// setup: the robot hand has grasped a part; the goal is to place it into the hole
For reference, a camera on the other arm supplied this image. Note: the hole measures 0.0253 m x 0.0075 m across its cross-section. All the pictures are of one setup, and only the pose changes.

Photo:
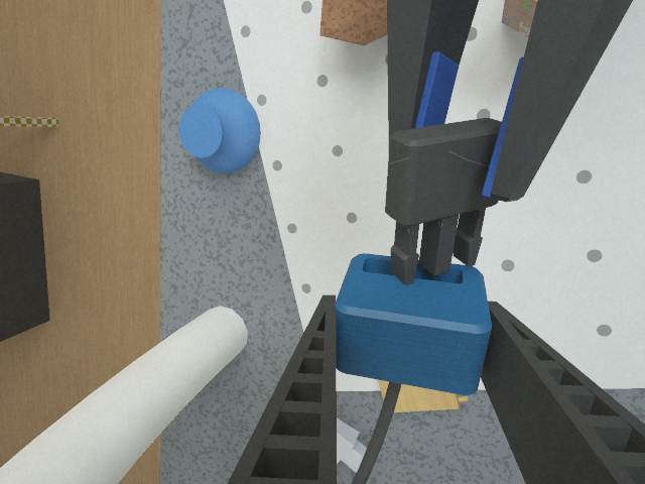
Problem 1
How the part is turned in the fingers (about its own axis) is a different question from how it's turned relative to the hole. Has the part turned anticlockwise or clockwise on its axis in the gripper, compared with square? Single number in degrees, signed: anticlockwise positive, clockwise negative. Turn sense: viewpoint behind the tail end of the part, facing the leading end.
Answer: -28

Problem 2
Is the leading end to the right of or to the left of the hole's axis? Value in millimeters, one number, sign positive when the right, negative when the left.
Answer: 5.4

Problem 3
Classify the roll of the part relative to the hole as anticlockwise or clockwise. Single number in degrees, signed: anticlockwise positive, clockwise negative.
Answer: 38

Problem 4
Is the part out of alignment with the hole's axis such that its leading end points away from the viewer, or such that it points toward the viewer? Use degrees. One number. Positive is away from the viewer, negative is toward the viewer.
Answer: 3

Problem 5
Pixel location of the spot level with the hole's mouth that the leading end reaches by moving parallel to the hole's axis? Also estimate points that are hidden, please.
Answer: [433, 270]

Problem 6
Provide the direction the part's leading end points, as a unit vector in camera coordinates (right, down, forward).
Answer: [0.02, 0.87, 0.49]

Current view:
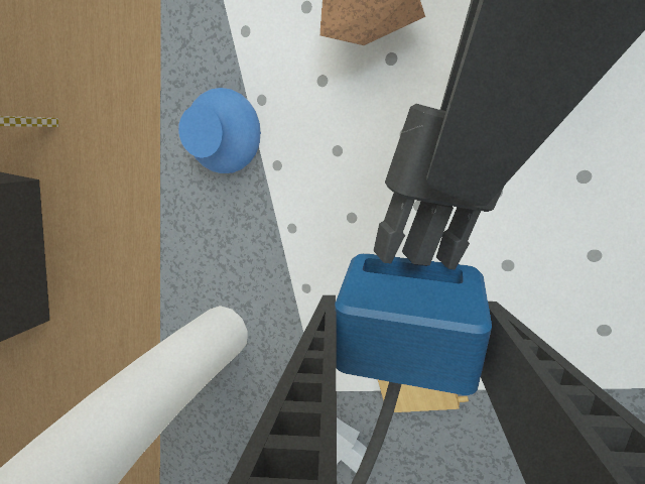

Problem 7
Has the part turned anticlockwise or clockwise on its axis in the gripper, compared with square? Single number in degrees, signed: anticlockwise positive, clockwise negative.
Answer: 31

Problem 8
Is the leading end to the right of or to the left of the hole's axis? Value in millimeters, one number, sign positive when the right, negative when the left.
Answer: 0.4

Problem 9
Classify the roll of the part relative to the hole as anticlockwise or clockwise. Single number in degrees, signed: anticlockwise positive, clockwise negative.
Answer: 32

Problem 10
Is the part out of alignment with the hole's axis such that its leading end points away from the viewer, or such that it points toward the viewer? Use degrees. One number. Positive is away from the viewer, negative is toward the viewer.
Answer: -7

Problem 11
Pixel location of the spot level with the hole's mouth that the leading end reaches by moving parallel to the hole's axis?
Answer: [413, 270]

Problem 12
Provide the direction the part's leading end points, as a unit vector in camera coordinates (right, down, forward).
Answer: [-0.26, 0.89, 0.38]

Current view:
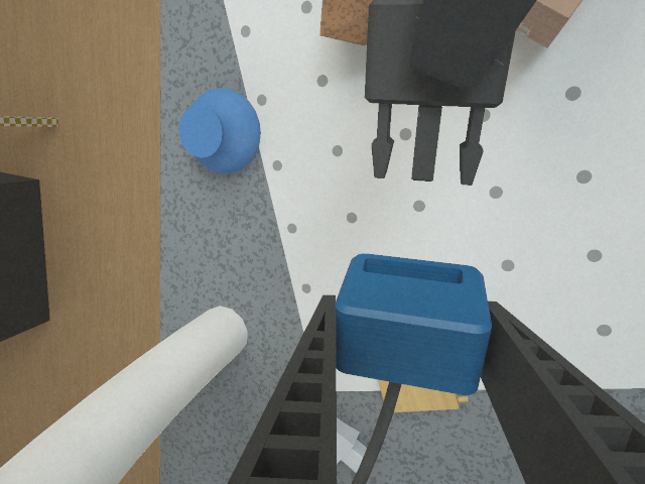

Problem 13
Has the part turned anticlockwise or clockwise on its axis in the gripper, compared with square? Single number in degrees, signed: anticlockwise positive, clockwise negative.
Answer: 0

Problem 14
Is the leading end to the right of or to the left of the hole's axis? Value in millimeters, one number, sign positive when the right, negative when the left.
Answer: 0.0

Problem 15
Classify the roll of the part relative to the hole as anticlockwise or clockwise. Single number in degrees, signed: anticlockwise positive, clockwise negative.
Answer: 0

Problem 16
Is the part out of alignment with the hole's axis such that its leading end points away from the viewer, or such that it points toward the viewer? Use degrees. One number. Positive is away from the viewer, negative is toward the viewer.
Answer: 0

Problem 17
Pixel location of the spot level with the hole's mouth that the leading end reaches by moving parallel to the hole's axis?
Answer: [412, 270]

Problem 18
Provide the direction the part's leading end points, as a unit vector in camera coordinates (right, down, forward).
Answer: [0.00, 0.89, 0.45]

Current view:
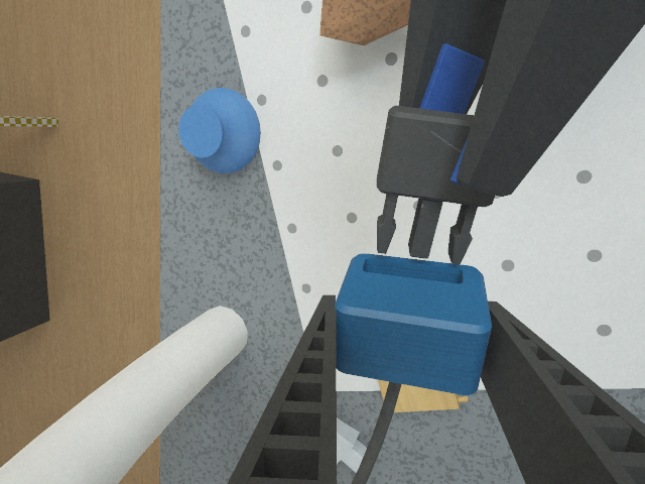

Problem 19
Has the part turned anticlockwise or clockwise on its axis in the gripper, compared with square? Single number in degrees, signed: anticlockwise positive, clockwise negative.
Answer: -29

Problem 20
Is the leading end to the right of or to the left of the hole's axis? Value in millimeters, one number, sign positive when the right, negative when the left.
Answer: 0.9

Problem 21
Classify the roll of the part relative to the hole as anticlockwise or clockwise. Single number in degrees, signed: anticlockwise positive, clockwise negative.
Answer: 8

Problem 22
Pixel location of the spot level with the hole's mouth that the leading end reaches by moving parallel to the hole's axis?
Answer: [416, 260]

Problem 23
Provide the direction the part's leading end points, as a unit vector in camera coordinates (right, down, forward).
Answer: [-0.10, 0.88, 0.47]

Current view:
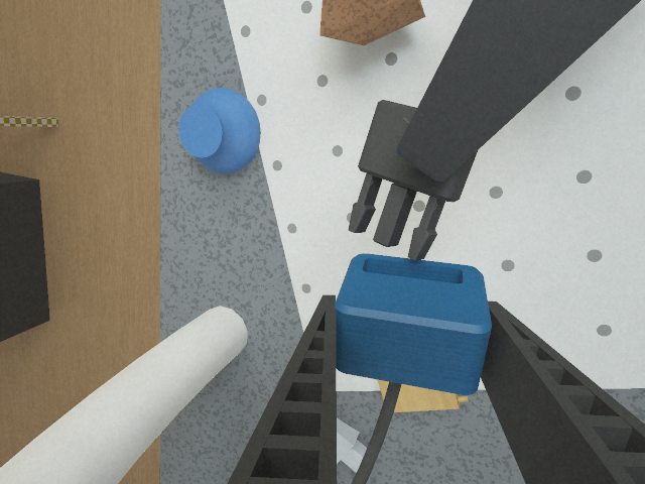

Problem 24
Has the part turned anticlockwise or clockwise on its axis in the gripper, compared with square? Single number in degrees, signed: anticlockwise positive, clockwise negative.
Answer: -25

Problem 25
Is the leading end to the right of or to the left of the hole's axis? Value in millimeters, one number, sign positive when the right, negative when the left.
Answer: -7.7

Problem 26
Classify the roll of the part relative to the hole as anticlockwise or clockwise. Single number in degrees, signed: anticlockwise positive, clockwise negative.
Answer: -25

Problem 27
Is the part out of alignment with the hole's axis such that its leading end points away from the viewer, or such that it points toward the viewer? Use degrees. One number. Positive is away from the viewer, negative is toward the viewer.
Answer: -15

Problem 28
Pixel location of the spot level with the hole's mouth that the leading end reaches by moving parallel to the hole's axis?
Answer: [384, 252]

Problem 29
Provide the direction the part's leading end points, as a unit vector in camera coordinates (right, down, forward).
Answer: [-0.28, 0.93, 0.25]

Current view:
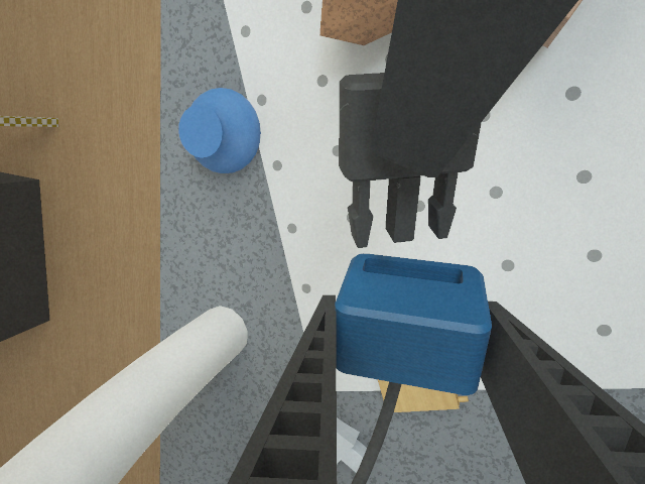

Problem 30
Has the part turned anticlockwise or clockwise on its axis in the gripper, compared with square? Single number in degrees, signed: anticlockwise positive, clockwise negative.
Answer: 30

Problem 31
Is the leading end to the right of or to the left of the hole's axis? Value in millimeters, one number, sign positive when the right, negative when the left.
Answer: -4.0

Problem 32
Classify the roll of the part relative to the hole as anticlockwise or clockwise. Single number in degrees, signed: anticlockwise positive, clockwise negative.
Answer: 24

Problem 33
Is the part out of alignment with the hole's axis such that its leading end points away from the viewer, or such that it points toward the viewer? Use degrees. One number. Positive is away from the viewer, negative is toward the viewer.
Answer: 6

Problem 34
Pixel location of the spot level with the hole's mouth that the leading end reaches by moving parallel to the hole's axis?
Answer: [394, 280]

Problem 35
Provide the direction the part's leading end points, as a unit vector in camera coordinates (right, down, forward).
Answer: [0.02, 0.85, 0.53]
